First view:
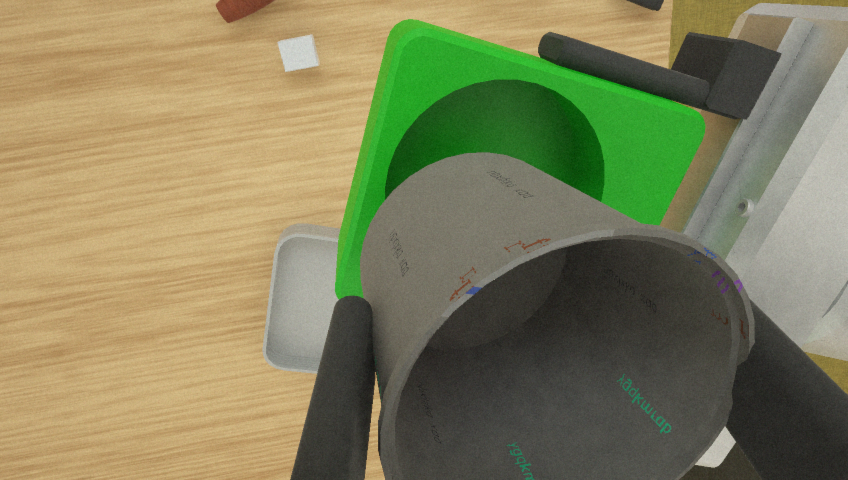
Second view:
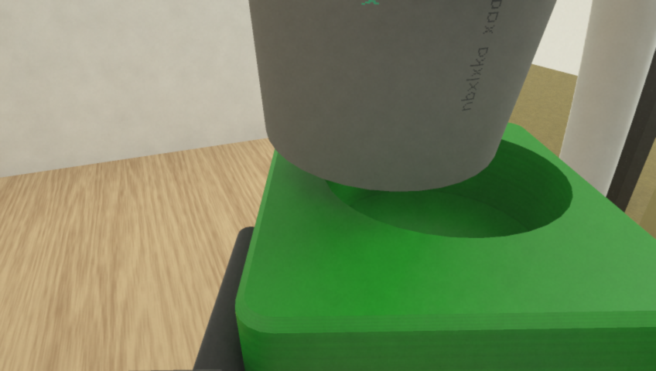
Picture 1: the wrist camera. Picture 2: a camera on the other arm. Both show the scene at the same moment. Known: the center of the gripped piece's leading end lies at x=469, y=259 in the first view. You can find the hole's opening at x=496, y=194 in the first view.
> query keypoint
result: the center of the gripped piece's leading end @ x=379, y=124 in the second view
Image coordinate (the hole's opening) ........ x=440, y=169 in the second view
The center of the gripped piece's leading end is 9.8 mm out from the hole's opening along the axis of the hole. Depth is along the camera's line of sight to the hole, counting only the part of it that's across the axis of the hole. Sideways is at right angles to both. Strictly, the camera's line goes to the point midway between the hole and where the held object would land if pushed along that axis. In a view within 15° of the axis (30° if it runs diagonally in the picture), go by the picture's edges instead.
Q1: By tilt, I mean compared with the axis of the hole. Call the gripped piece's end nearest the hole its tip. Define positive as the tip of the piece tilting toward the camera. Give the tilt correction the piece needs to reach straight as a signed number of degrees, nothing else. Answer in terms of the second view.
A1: 6.7

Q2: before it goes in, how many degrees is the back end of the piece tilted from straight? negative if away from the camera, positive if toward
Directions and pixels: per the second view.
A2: +6.7°

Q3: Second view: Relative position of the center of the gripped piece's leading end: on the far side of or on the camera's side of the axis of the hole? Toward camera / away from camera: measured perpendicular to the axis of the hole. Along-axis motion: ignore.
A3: far side

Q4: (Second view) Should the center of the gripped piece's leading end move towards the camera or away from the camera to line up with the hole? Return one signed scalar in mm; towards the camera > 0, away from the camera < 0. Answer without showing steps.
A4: 1.3

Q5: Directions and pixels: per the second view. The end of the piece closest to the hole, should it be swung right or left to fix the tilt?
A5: It should be swung right.

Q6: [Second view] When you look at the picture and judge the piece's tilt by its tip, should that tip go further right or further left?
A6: The tip should go further right.

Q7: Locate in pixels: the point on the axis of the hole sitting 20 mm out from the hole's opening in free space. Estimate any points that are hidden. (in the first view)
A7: x=518, y=227

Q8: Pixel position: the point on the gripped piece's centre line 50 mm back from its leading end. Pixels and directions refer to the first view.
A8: x=570, y=400

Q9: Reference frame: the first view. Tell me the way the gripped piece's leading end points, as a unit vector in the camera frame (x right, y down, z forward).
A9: [-0.25, -0.42, 0.88]

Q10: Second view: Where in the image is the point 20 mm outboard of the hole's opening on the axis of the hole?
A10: x=451, y=85

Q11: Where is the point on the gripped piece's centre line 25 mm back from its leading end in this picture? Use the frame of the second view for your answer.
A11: x=392, y=11

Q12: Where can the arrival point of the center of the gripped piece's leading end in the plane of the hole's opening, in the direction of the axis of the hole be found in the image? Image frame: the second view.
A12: x=377, y=162

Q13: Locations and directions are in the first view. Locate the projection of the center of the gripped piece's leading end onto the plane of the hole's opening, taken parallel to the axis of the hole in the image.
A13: x=462, y=241

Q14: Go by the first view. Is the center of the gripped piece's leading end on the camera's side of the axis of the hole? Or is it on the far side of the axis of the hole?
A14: far side

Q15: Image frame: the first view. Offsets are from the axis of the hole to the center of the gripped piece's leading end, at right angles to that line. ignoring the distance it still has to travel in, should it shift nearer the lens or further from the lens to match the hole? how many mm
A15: nearer the lens, 7.5 mm
